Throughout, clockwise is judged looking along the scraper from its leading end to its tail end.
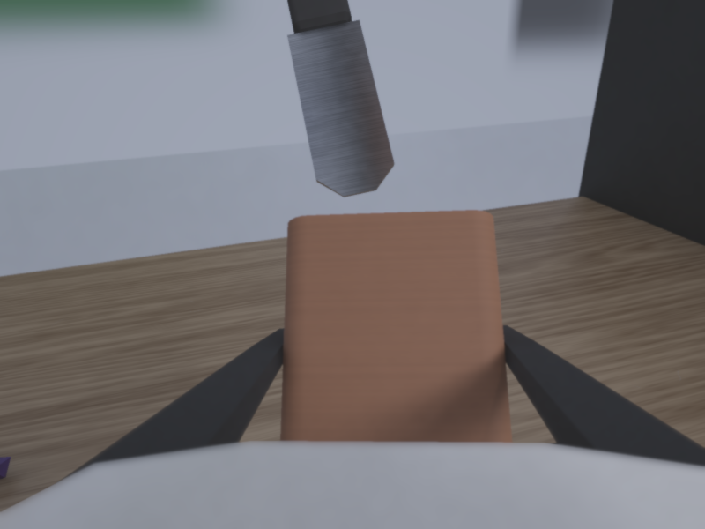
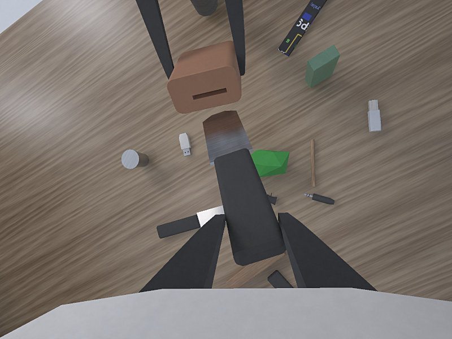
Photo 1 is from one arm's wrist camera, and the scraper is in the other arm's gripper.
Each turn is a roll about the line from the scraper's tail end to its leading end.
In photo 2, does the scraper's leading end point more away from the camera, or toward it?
away

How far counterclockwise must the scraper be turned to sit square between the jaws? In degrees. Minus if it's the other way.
12
